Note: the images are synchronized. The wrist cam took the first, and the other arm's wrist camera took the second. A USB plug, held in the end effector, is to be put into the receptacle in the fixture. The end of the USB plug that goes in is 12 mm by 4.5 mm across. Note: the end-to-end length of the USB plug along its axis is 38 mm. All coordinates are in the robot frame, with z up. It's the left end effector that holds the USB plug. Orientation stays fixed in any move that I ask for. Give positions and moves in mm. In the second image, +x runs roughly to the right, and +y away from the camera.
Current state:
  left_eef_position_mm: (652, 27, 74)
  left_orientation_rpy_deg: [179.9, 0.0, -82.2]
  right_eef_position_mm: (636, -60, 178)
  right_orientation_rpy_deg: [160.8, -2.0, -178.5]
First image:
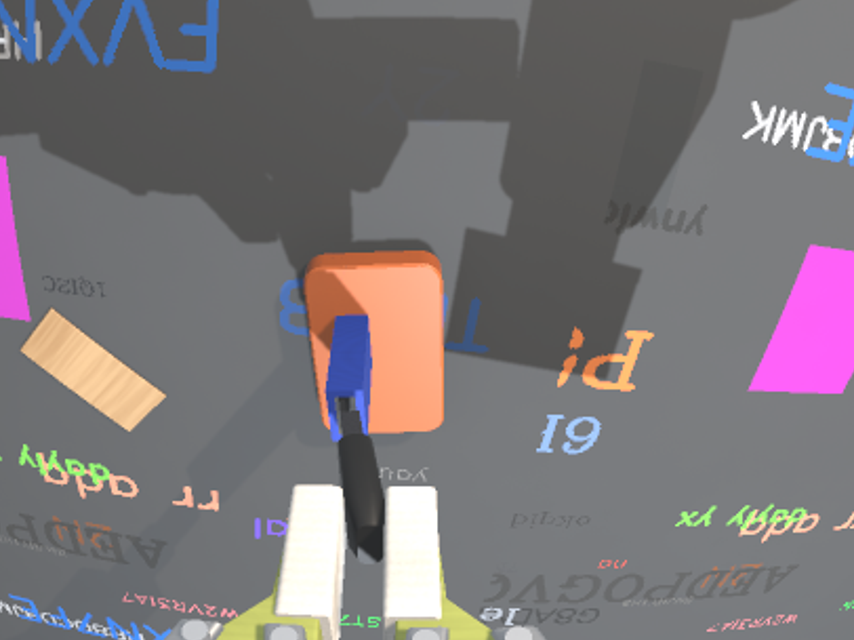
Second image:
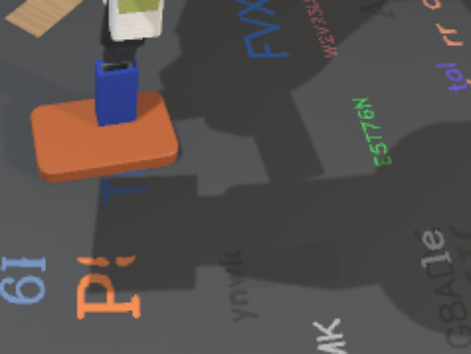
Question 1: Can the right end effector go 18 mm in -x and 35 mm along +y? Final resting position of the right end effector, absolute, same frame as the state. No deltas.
(618, -25, 178)
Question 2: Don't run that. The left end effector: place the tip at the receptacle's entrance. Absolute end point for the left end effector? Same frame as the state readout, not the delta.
(652, 28, 69)
